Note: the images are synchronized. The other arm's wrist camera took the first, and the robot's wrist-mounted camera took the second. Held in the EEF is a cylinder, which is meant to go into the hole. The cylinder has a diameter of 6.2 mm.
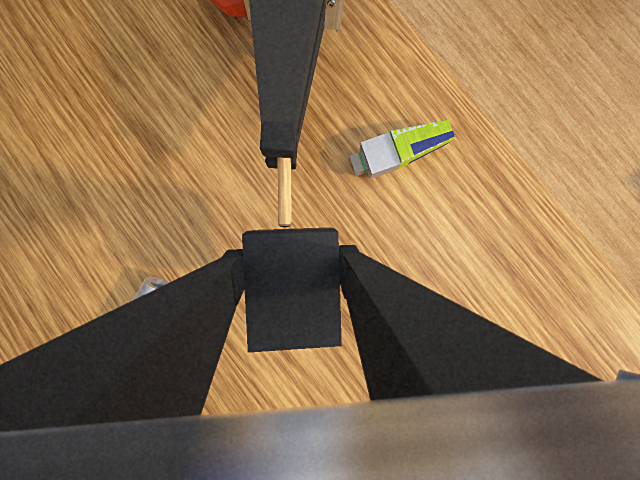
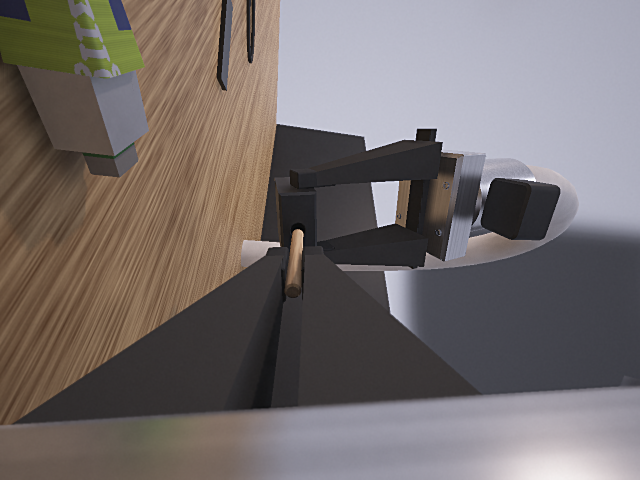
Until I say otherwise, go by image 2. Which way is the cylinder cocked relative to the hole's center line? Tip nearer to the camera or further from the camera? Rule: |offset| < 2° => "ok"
further
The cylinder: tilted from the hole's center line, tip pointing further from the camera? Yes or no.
yes
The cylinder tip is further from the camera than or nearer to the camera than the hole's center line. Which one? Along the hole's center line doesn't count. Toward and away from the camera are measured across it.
further
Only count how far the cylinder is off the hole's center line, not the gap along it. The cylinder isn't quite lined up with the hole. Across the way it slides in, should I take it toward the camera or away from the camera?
toward
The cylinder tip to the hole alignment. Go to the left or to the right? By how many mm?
right, 0.7 mm
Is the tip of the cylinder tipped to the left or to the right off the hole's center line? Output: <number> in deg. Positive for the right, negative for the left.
+7.8
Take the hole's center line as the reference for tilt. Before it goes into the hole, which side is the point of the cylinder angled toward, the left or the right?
It's angled toward the right.
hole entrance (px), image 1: (288, 229)
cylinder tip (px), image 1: (284, 226)
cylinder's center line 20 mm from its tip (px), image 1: (284, 184)
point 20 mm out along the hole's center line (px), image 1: (286, 185)
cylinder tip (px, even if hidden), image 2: (297, 233)
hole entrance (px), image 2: (297, 230)
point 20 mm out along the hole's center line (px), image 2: (302, 243)
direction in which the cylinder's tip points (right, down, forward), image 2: [-0.07, -0.35, 0.93]
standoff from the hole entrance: 1.2 mm
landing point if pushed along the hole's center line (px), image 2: (297, 233)
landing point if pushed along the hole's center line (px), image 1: (285, 229)
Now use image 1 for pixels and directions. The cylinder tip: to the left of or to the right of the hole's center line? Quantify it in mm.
left, 1.6 mm
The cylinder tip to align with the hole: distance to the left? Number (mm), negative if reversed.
-1.6
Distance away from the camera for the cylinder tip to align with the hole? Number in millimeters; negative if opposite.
-0.3
